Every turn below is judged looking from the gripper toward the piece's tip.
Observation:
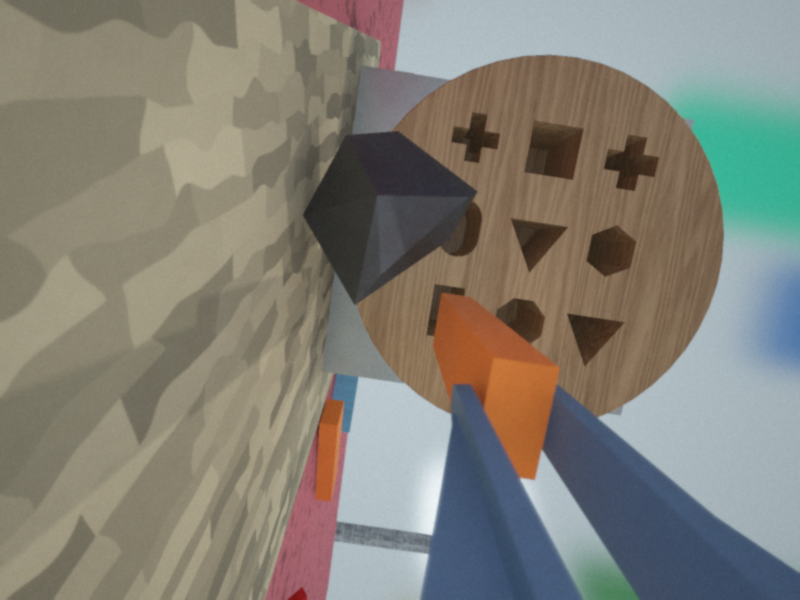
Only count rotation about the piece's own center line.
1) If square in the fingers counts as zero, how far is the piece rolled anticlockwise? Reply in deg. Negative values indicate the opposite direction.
-9
